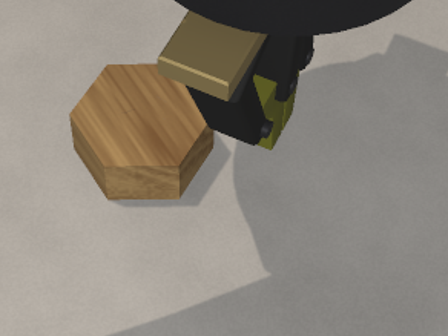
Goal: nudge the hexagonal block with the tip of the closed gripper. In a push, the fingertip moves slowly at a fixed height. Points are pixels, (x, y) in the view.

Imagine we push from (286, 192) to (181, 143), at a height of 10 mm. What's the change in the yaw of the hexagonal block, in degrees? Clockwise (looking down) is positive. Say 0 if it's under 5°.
0
